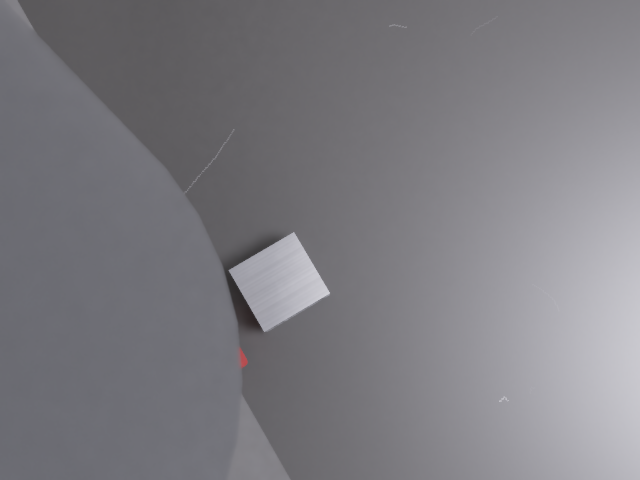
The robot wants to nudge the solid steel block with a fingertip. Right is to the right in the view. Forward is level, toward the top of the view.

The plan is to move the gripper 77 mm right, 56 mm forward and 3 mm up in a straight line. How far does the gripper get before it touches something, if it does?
About 10 mm
